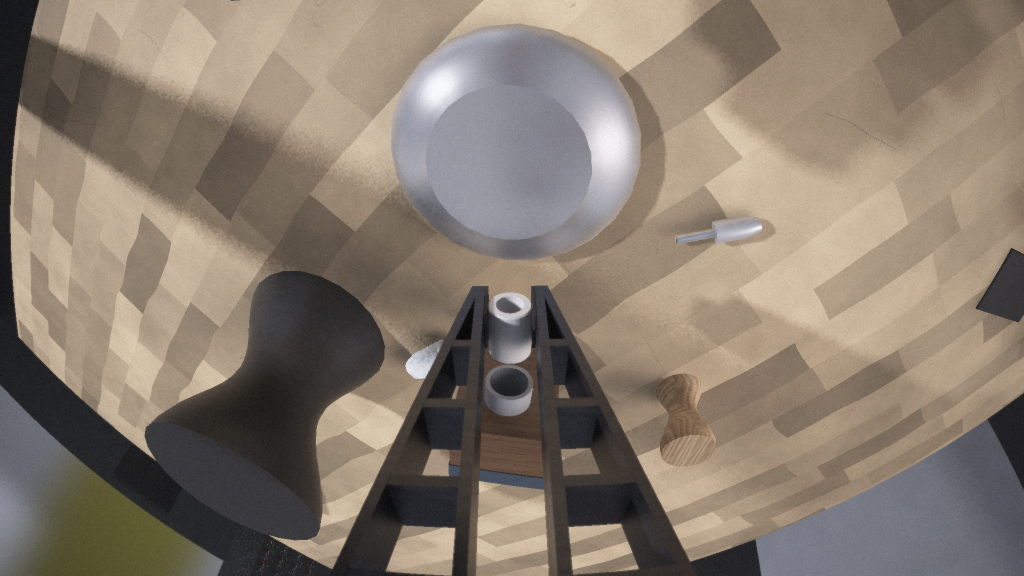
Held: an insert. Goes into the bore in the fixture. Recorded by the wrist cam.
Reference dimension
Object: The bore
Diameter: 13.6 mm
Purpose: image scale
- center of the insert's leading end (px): (510, 349)
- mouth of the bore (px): (509, 381)
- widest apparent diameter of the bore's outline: 39 px
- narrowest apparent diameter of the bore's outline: 29 px
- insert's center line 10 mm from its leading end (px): (510, 325)
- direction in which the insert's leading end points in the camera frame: [0.00, 0.83, 0.56]
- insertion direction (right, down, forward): [-0.08, 0.80, 0.59]
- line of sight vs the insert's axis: 48°
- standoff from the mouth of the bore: 17.6 mm
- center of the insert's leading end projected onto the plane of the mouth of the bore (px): (506, 385)
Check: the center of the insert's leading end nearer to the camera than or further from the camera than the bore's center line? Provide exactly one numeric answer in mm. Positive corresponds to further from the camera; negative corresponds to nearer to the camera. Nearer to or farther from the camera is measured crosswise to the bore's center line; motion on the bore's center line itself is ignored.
-1.9
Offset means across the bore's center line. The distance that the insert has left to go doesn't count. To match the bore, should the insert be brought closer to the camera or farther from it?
Farther
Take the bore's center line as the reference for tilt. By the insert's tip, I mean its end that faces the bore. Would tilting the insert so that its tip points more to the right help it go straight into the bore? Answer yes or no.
no
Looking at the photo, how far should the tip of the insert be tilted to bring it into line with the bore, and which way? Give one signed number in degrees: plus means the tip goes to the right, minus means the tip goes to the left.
-4°
